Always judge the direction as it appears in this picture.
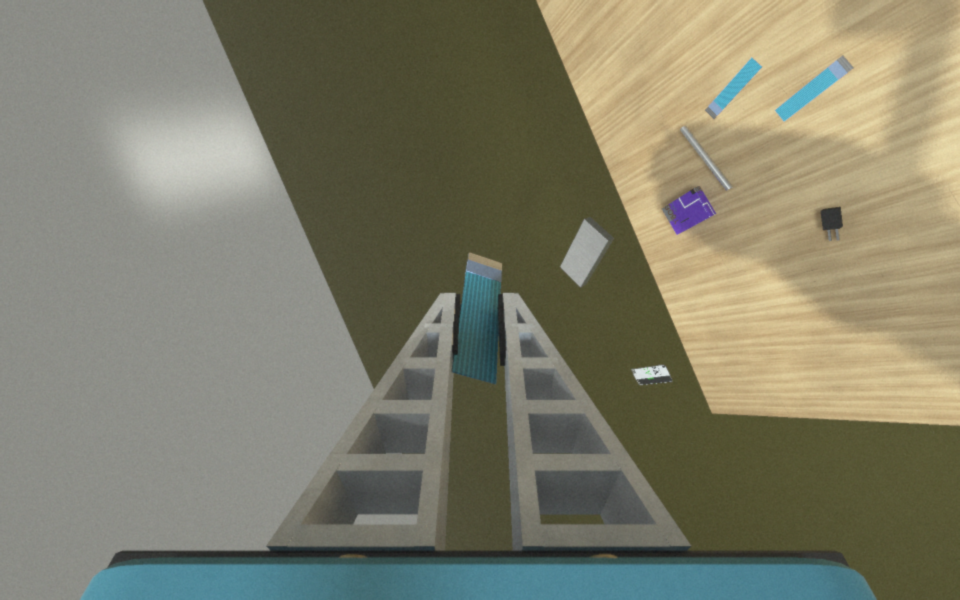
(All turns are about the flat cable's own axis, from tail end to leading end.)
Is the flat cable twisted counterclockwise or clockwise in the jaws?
clockwise

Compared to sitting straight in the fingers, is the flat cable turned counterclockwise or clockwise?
clockwise

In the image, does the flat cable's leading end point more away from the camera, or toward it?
away
